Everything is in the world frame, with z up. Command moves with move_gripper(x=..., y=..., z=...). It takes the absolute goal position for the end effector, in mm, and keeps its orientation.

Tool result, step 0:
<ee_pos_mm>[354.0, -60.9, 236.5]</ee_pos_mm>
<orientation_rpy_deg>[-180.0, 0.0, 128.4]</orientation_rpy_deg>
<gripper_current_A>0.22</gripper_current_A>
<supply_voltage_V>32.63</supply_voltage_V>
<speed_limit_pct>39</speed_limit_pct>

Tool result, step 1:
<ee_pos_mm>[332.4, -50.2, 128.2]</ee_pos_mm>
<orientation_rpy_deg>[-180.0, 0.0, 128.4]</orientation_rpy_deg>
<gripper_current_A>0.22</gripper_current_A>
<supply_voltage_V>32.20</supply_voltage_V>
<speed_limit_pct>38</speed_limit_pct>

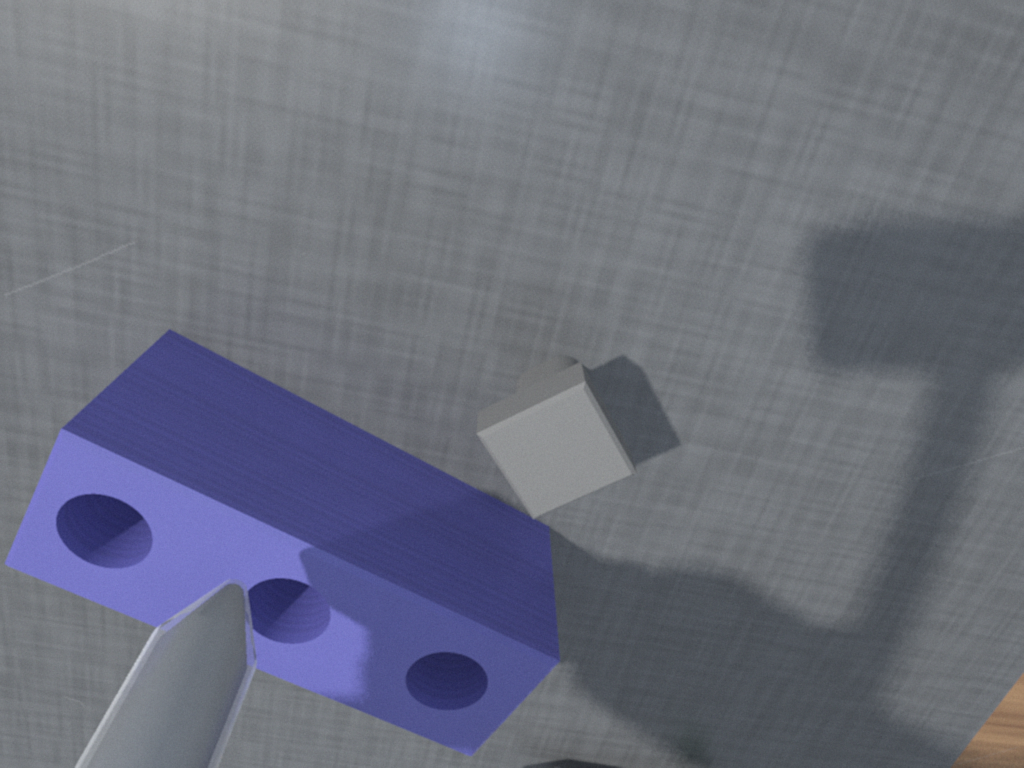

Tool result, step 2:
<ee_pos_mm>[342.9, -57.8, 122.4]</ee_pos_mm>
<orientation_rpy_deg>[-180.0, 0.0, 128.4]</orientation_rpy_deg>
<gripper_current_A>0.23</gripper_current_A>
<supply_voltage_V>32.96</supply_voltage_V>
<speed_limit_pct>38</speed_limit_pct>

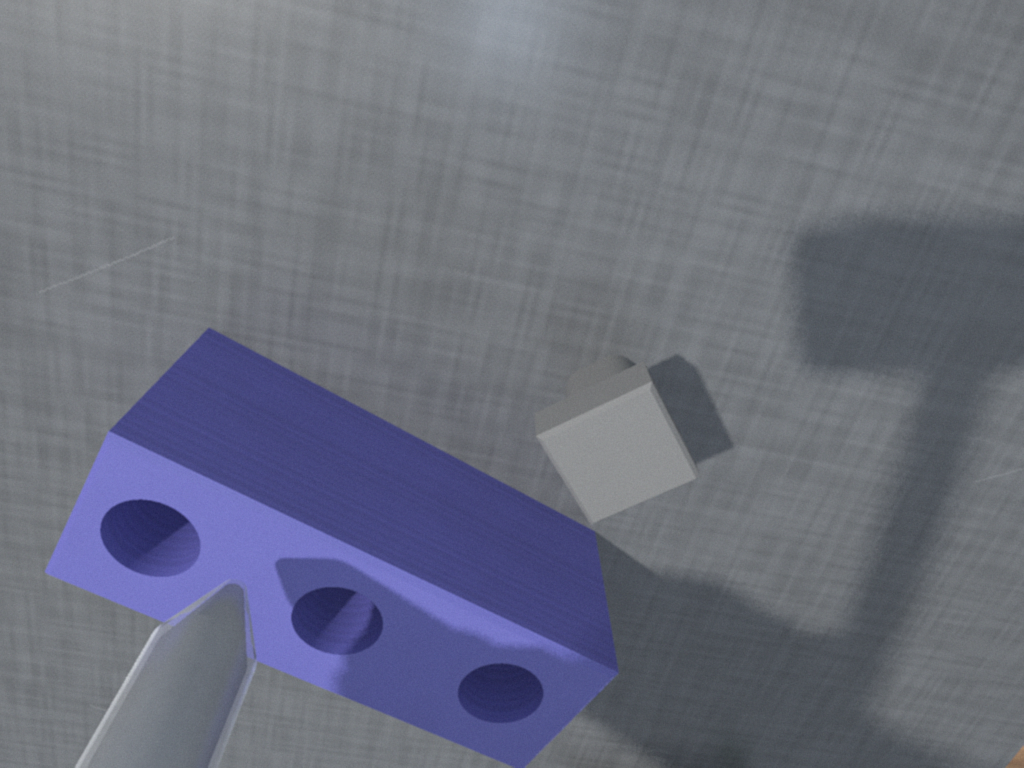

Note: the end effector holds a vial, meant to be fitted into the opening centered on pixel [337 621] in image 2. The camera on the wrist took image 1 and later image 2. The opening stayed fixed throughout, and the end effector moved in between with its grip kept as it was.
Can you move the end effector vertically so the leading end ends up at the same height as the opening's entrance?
move_gripper(x=342.9, y=-57.8, z=110.9)
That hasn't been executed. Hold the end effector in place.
move_gripper(x=342.9, y=-57.8, z=122.4)
